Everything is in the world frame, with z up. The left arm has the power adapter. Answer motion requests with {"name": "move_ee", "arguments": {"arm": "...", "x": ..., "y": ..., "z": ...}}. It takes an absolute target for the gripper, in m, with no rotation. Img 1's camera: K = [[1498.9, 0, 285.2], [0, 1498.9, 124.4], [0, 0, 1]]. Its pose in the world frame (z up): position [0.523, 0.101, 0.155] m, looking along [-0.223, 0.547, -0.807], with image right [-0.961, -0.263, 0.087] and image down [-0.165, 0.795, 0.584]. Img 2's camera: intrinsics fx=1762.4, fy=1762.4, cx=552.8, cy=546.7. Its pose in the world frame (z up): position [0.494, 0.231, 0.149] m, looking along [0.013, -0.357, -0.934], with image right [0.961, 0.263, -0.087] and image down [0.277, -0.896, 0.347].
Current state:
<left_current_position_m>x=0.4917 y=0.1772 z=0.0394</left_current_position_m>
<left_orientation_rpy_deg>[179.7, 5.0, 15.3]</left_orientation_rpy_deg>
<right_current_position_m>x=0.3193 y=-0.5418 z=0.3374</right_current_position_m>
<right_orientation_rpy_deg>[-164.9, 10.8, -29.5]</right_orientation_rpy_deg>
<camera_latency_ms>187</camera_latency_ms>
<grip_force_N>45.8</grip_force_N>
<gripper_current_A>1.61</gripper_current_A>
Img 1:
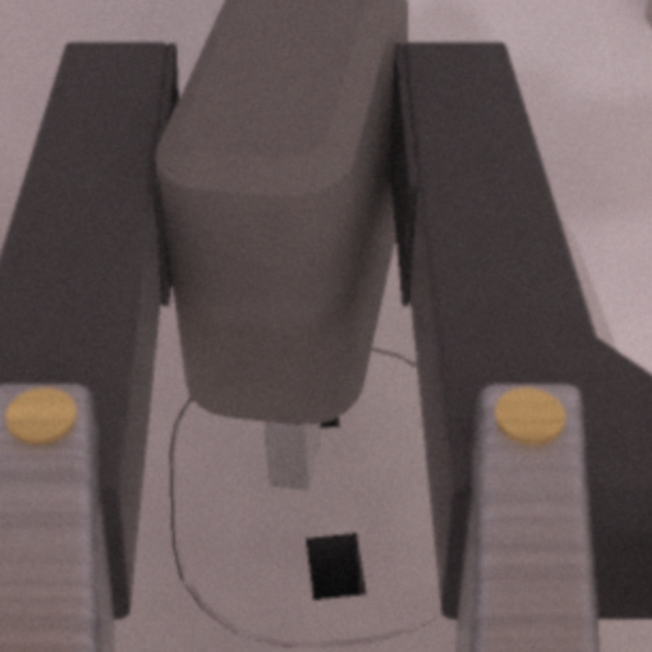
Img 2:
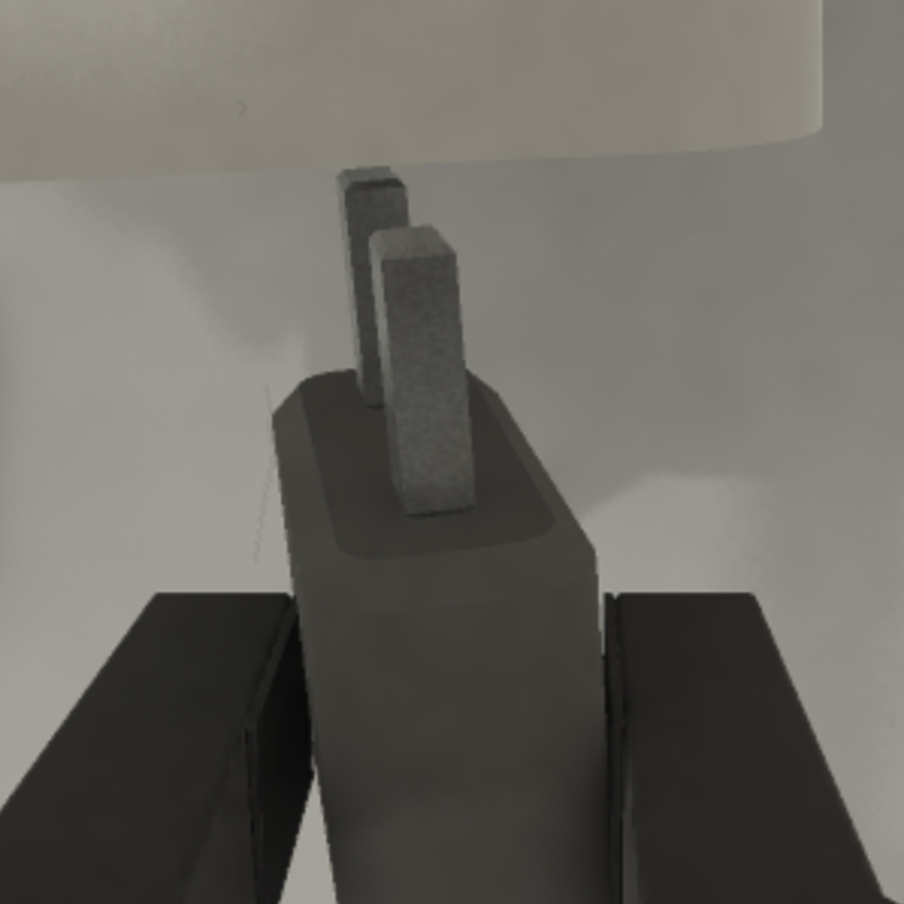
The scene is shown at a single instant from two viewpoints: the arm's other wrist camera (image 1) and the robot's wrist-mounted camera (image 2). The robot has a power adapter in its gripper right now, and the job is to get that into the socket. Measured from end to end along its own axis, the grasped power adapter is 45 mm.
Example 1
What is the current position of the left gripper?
x=0.4917 y=0.1772 z=0.0394
